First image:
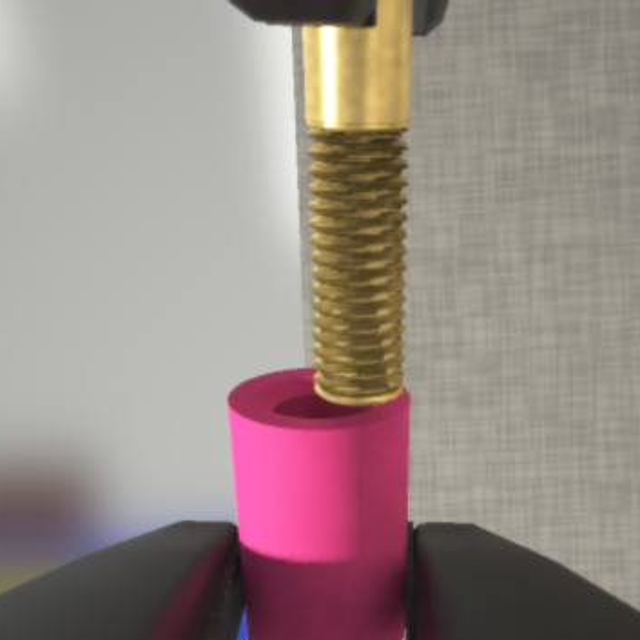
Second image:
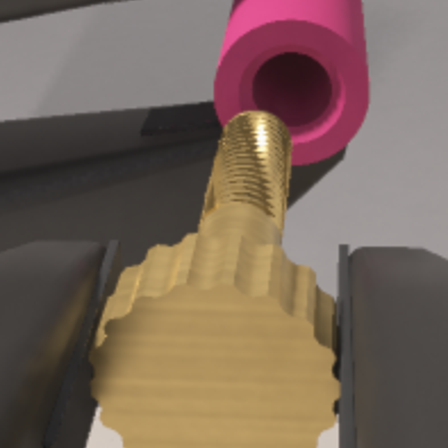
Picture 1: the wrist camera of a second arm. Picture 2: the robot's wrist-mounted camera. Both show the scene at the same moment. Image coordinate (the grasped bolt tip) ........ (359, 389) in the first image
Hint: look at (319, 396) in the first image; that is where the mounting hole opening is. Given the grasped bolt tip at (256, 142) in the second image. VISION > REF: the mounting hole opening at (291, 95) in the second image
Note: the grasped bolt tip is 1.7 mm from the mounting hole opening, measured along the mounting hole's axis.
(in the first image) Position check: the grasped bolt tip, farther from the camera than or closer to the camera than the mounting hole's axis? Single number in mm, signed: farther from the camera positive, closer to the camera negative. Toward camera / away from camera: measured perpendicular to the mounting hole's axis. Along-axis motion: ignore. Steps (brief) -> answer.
The first image: leading end at (359, 389), mounting hole at (319, 396)
The second image: leading end at (256, 142), mounting hole at (291, 95)
Let g be the gap along the axis, d the offset away from the first image's camera, and s the offset to the right in the first image
s ≈ 2.7 mm
In the first image it looks 0.4 mm out along the axis: 0.94 g + 0.34 d - 0.01 s = 0.4
In the second image it looks -2.6 mm across the axis (right is positive): 0.95 d + 0.3 s = -2.6
Solving: g = 1.8 mm, d = -3.6 mm
So: -3.6
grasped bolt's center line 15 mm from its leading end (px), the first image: (358, 137)
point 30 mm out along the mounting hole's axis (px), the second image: (277, 299)
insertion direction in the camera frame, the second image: [0.04, -0.53, 0.85]
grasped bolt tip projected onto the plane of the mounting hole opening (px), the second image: (257, 133)
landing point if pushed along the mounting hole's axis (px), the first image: (359, 414)
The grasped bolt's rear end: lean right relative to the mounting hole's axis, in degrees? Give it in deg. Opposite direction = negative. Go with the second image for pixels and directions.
-1
